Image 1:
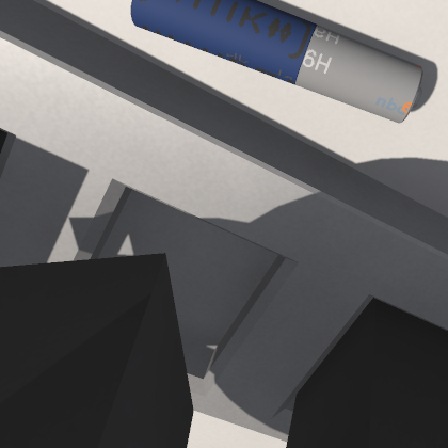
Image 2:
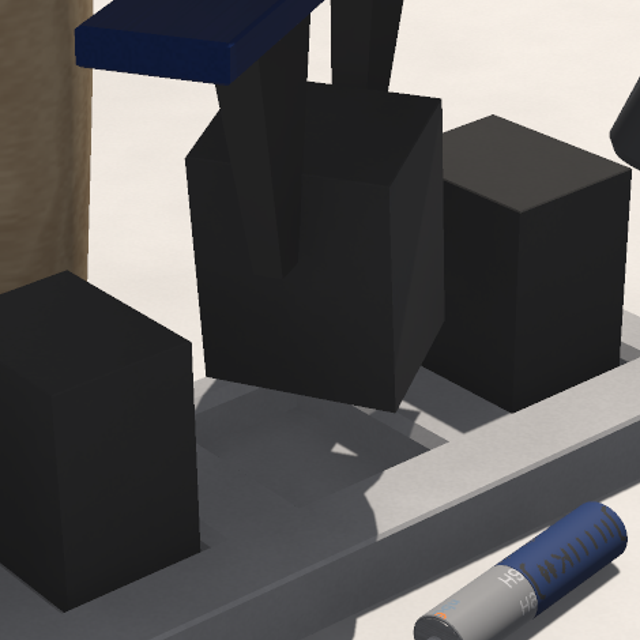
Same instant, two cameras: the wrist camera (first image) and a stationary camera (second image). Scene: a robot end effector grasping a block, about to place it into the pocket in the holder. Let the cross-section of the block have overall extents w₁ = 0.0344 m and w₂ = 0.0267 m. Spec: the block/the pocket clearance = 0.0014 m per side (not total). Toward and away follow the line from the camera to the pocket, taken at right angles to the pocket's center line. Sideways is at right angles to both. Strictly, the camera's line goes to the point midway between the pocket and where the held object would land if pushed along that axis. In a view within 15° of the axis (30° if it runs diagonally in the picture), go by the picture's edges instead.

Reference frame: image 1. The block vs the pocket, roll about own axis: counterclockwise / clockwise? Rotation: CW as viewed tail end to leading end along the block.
Counterclockwise
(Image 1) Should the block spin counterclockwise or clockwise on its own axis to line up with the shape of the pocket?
Clockwise
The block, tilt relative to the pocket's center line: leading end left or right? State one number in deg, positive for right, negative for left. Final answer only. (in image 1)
-8
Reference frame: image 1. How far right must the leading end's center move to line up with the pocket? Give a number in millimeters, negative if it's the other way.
7
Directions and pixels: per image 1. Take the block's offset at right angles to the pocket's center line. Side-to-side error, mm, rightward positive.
-7 mm
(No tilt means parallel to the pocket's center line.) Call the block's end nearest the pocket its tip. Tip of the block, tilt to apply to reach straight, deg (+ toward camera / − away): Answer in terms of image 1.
6°
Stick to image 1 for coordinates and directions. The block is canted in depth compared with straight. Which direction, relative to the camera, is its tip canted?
Away from the camera
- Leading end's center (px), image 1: (89, 348)
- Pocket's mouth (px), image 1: (164, 300)
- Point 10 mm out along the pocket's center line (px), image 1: (140, 344)
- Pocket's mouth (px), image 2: (297, 428)
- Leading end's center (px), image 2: (325, 349)
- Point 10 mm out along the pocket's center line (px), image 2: (297, 379)
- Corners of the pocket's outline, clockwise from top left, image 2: (167, 416), (295, 364), (433, 441), (300, 499)
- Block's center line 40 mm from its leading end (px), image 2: (315, 158)
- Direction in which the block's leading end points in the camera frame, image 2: [0.14, 0.76, 0.63]
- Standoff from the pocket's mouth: 14 mm
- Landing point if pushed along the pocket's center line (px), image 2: (326, 416)
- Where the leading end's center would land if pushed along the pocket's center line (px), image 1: (129, 287)
